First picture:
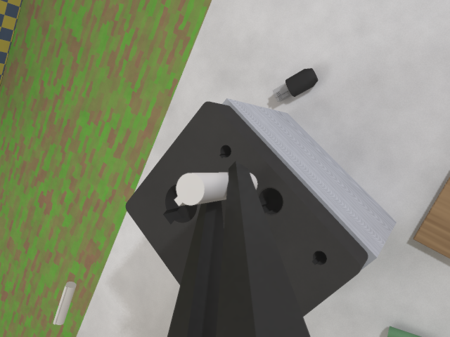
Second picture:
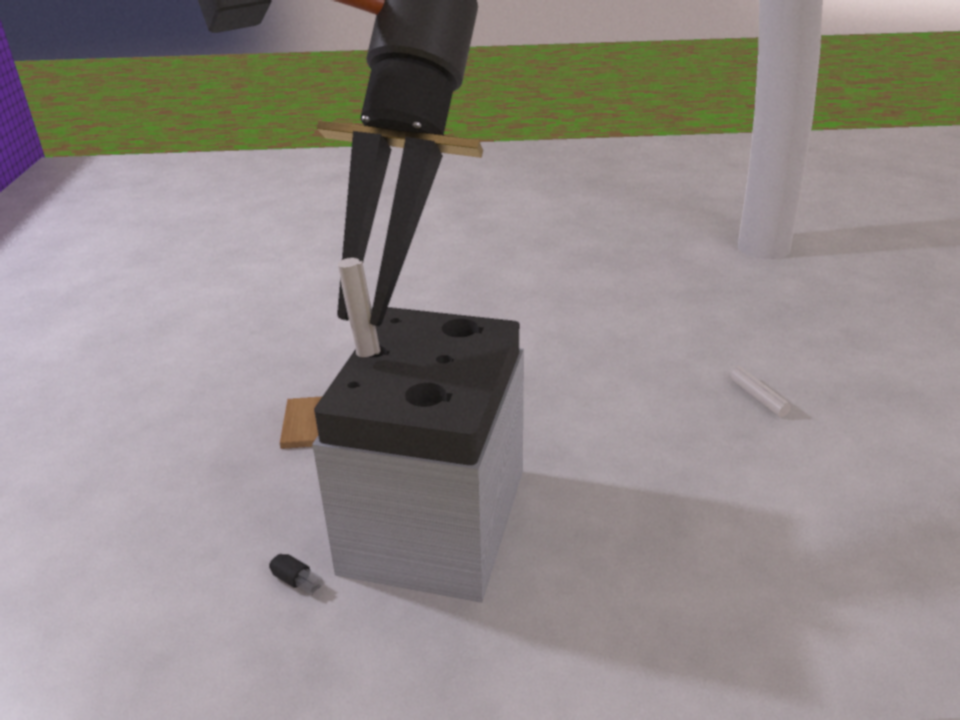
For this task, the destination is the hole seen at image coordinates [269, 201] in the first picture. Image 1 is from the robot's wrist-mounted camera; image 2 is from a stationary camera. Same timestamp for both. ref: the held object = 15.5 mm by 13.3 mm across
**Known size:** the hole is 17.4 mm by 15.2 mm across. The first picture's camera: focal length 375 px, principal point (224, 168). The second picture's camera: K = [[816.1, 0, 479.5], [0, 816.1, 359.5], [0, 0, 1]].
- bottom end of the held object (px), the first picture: (246, 183)
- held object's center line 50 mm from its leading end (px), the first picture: (205, 187)
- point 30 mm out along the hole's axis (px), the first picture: (246, 208)
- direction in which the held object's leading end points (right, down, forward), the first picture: [0.42, 0.00, 0.91]
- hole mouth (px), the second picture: (375, 350)
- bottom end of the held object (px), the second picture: (366, 351)
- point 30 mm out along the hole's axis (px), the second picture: (371, 312)
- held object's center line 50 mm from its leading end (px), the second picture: (352, 282)
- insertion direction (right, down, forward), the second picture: [0.02, 0.83, 0.55]
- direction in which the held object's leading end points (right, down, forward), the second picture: [0.11, 0.86, 0.51]
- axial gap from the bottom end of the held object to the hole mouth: 8.7 mm
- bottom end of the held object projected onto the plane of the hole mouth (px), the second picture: (367, 362)
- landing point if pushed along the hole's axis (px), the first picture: (252, 182)
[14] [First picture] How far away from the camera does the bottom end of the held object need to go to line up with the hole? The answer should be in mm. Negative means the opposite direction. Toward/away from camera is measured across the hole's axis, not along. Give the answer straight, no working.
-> -7.6
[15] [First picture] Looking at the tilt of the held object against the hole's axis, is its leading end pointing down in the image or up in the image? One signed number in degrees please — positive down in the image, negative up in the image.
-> 1.5
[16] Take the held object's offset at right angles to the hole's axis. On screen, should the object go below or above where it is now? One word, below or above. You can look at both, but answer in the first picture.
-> below
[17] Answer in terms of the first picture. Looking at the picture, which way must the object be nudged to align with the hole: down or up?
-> Down
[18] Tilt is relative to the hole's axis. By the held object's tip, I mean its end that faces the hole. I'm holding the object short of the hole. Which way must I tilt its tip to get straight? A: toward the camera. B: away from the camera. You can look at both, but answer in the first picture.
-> A
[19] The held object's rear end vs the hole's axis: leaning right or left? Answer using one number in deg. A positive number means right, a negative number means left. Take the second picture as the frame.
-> -4.4
